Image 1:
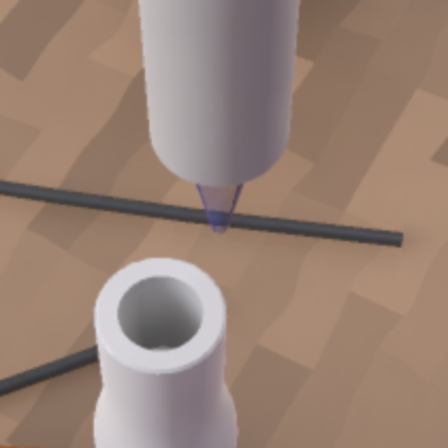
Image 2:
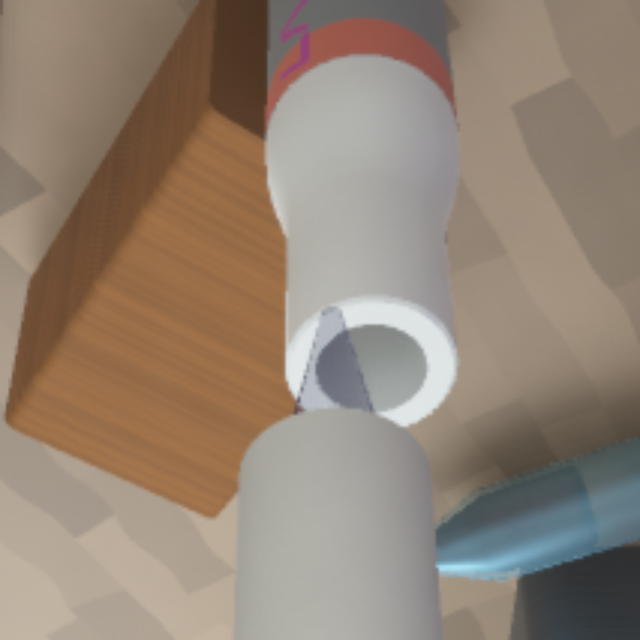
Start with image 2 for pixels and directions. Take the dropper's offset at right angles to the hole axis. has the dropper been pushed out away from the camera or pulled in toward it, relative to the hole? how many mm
pulled in toward the camera, 11 mm

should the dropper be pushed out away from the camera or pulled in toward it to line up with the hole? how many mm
pushed out away from the camera, 11 mm

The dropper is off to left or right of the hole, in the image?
Left
